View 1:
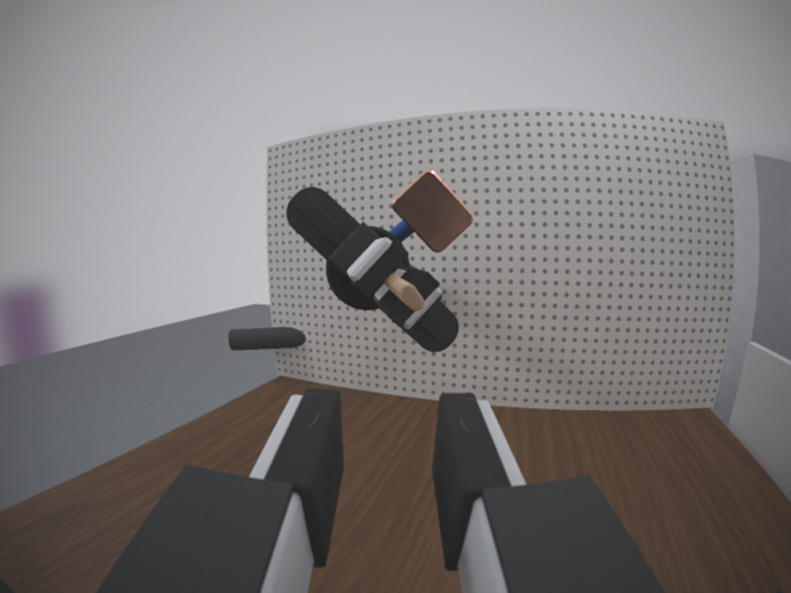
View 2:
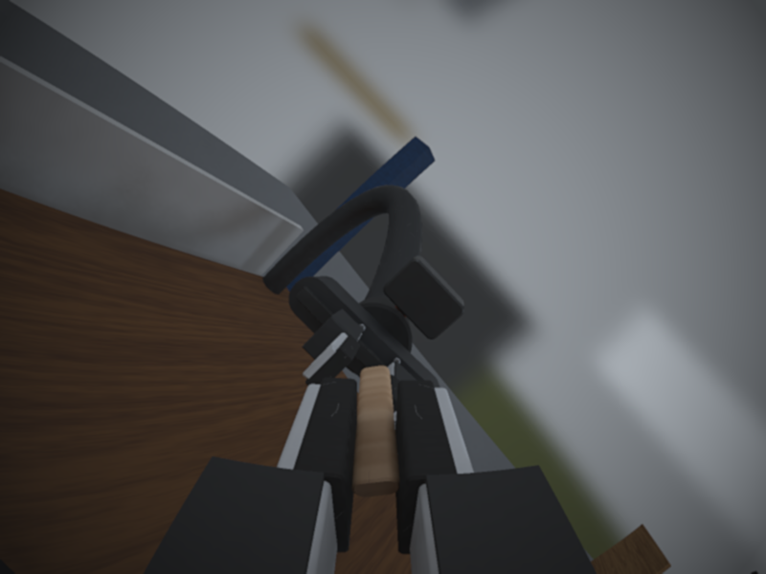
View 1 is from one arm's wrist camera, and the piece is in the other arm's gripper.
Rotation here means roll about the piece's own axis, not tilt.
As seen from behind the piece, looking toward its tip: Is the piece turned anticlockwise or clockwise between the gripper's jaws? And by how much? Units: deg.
11 degrees anticlockwise
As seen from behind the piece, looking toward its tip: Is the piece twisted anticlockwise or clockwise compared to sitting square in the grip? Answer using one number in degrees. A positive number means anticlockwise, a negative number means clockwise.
11
